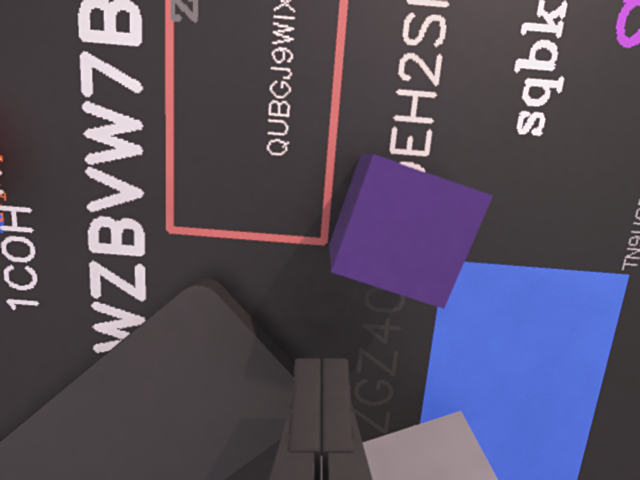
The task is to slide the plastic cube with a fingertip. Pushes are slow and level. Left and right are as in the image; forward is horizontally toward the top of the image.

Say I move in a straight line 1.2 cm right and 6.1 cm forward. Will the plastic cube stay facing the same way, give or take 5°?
No

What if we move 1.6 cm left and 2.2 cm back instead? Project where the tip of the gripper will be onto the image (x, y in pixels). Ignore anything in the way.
[274, 431]

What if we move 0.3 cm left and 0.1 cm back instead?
[313, 378]

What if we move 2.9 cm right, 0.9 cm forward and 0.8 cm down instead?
[402, 341]

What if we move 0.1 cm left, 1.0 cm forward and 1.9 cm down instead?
[319, 325]
